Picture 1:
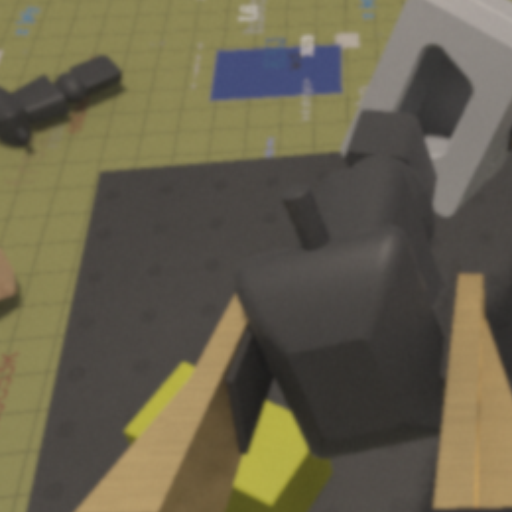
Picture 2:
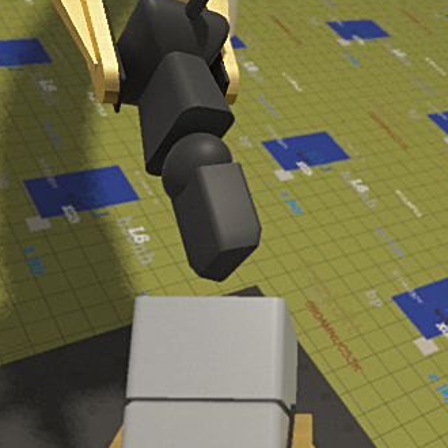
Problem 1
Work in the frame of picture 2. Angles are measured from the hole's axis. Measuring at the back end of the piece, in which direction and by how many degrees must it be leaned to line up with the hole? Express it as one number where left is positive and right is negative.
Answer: -18°

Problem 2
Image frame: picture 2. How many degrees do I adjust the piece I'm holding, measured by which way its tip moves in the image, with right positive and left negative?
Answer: -18°

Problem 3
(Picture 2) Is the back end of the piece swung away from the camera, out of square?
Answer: Yes

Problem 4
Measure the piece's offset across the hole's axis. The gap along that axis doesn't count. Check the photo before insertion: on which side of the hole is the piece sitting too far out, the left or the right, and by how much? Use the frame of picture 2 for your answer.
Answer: The left, 1 mm

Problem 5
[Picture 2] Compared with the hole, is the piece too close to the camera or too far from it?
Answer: Too far
